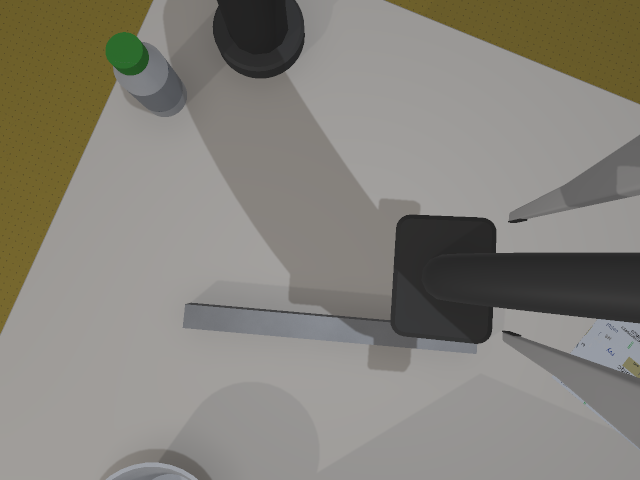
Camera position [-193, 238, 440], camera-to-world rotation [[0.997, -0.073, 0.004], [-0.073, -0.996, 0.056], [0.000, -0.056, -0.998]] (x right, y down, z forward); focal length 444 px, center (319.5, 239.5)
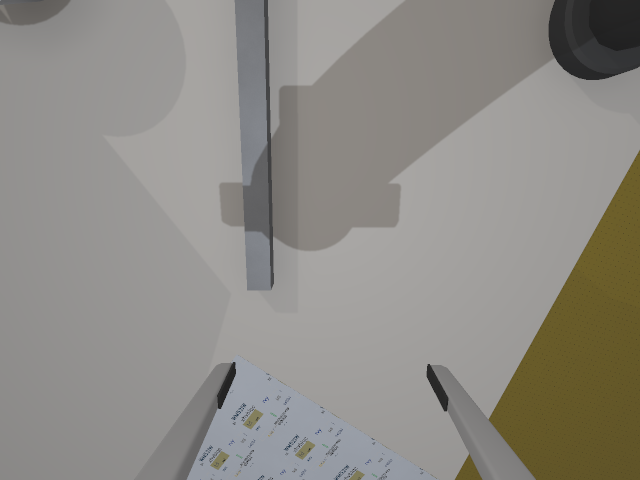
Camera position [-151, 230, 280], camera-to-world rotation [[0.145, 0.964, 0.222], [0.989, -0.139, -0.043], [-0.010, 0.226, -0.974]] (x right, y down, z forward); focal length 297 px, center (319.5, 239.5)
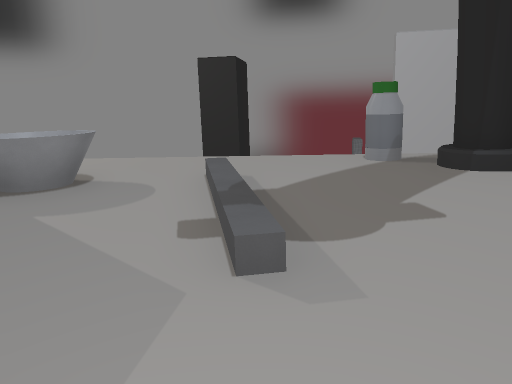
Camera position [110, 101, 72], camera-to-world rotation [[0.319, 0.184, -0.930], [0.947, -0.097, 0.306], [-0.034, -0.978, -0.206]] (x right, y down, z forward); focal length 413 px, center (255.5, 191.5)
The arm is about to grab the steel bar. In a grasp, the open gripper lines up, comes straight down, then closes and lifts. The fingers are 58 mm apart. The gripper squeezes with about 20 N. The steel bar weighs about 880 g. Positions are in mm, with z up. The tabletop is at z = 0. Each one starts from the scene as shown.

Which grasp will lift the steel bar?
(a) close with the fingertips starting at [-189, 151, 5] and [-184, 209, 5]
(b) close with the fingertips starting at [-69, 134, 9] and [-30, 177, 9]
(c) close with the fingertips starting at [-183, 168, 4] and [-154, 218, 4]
(a)
